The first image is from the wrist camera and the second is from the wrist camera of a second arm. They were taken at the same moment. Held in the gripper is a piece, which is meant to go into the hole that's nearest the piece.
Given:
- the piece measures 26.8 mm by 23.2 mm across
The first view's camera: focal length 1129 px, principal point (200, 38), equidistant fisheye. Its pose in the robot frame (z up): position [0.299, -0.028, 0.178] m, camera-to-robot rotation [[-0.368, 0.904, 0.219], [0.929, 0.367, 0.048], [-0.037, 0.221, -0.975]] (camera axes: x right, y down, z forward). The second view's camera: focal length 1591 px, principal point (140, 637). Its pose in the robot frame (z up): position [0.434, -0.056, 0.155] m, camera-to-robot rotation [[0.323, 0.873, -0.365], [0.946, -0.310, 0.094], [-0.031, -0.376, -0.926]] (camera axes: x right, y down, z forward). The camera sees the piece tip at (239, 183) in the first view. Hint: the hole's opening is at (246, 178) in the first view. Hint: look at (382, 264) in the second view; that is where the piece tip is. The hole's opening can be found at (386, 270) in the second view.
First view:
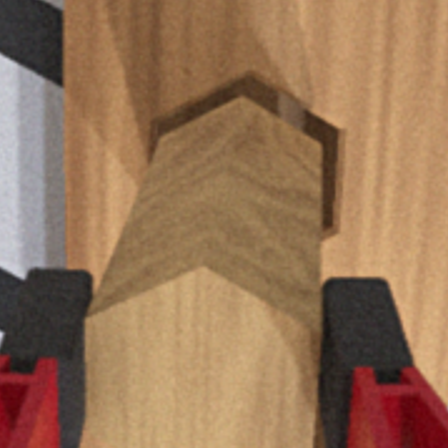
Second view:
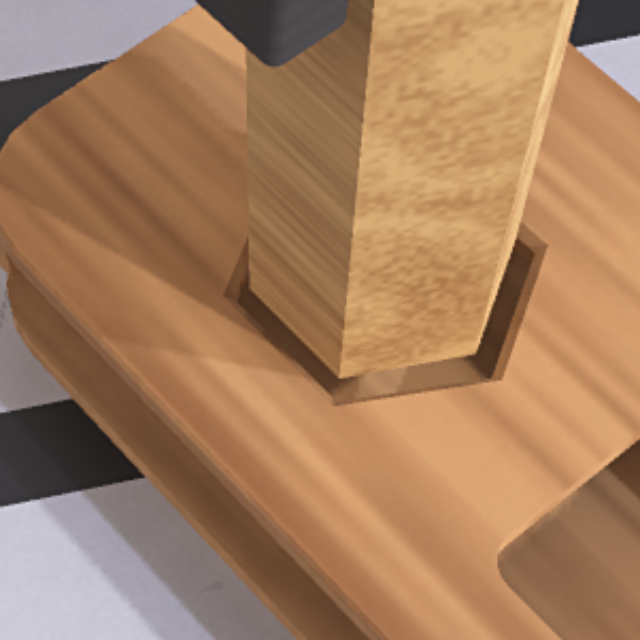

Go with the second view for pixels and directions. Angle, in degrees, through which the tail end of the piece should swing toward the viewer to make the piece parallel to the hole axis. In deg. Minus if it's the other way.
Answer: -3

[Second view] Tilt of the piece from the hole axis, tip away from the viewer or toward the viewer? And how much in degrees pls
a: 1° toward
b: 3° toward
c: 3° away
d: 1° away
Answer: c

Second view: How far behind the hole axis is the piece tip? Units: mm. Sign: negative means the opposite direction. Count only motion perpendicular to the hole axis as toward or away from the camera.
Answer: -1

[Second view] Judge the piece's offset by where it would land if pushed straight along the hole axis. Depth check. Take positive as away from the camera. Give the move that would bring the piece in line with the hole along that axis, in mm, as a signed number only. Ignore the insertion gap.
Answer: +1

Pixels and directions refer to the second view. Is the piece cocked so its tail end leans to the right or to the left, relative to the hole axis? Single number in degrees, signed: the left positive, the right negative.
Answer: 2

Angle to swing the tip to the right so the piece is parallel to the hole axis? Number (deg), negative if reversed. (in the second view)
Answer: -2
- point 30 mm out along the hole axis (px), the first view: (246, 260)
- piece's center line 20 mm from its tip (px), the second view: (398, 139)
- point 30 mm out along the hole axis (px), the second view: (426, 58)
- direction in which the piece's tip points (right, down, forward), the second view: [0.07, 0.33, 0.94]
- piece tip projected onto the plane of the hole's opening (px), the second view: (379, 276)
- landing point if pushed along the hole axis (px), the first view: (239, 178)
